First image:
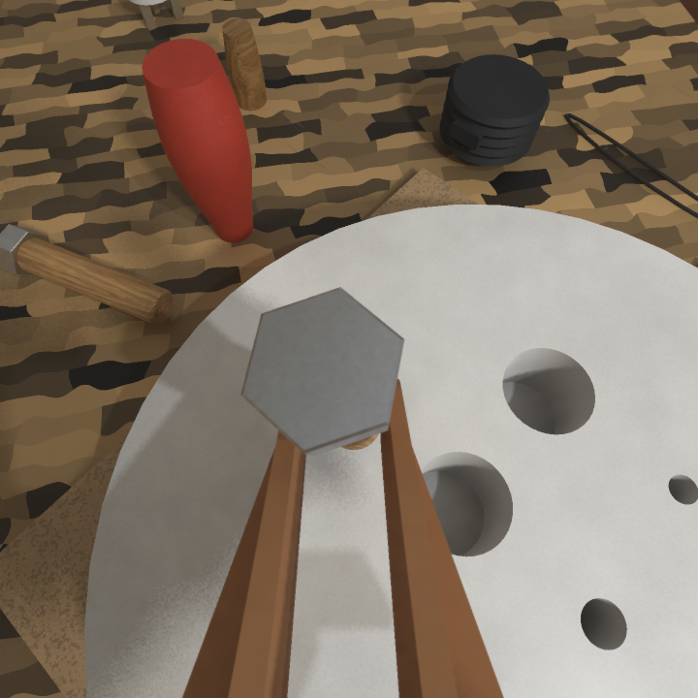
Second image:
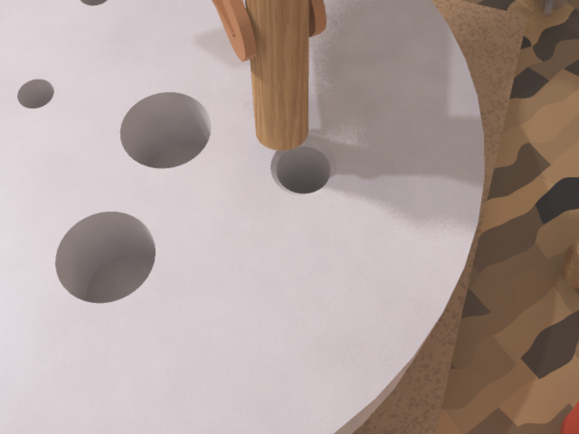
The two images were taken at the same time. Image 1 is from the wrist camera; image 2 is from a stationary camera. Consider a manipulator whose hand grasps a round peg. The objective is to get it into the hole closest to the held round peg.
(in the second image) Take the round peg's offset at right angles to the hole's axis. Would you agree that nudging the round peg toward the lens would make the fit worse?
No
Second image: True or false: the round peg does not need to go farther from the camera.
True
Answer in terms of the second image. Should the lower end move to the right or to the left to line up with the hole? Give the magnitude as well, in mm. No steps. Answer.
7.8 mm right
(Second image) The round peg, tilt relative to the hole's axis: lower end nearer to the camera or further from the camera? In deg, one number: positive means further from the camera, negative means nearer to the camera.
-11
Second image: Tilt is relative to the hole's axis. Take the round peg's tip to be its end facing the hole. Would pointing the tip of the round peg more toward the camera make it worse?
Yes
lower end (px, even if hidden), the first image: (354, 422)
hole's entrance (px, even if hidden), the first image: (343, 400)
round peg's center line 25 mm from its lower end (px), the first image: (349, 414)
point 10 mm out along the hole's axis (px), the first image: (343, 391)
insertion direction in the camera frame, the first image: [0.00, 0.41, 0.91]
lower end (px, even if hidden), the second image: (282, 133)
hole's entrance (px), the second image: (303, 167)
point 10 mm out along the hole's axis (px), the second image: (303, 152)
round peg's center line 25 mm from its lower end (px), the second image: (280, 81)
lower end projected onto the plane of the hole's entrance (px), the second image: (282, 147)
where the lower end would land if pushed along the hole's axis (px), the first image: (353, 428)
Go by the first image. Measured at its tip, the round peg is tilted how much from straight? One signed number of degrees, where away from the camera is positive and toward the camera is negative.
+10°
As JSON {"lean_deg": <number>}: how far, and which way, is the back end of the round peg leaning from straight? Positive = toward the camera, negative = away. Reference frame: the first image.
{"lean_deg": 10}
